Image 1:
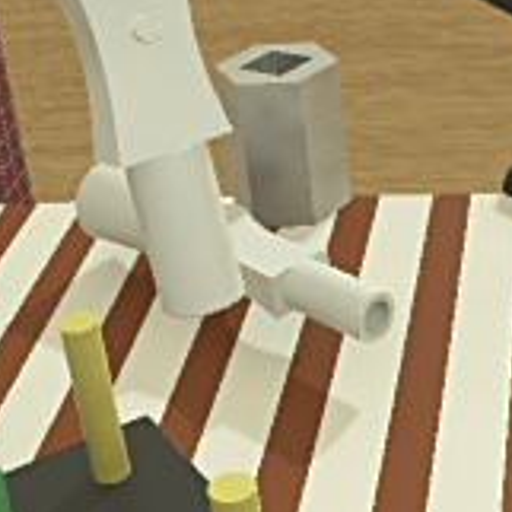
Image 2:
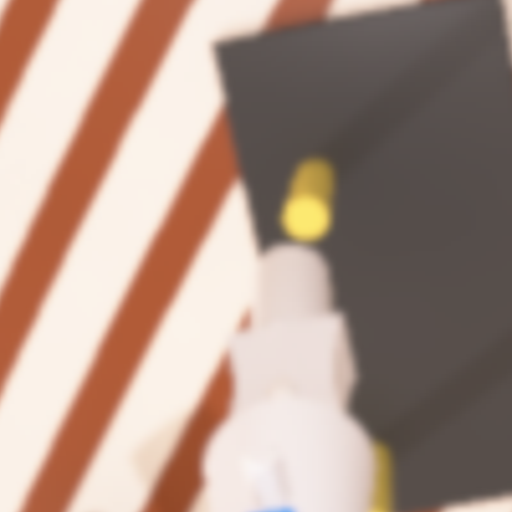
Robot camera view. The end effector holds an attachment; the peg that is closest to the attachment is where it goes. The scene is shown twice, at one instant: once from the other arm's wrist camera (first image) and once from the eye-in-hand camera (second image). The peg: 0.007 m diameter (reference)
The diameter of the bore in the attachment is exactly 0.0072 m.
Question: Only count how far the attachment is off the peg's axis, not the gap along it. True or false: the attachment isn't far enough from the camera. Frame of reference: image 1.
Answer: False
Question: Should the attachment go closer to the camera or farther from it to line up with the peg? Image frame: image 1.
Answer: Closer
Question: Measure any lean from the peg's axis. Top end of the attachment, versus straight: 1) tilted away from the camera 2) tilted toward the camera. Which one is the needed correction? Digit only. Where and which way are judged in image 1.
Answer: 2
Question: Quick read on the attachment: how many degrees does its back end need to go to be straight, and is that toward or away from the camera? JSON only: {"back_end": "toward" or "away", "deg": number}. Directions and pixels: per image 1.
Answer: {"back_end": "toward", "deg": 12}
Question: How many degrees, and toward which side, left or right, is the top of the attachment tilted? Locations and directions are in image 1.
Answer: 6 degrees, left
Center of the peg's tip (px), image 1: x=231, y=486
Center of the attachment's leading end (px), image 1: x=204, y=302
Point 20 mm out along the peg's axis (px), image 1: x=212, y=368
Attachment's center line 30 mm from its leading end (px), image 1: x=146, y=81
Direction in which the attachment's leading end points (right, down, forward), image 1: [0.21, 0.88, 0.43]
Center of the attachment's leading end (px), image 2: x=290, y=277
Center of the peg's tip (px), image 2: x=306, y=218
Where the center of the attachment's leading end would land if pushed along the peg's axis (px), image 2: x=301, y=230
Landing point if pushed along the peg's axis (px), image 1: x=232, y=477
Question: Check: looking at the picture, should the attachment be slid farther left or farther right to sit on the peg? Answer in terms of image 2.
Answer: Farther right
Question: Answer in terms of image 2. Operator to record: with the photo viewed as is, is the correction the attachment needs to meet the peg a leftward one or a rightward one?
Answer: Rightward
